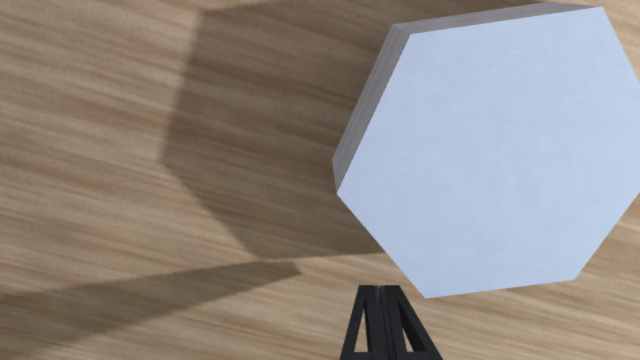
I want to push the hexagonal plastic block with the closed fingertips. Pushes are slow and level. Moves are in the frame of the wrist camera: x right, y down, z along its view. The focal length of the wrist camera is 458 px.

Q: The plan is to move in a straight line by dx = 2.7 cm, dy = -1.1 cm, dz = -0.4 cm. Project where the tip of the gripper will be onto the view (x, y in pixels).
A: (471, 255)

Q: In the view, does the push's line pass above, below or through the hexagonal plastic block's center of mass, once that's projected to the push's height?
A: Below it

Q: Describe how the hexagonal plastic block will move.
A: It slides, and turns counterclockwise by about 20° (seen from above).
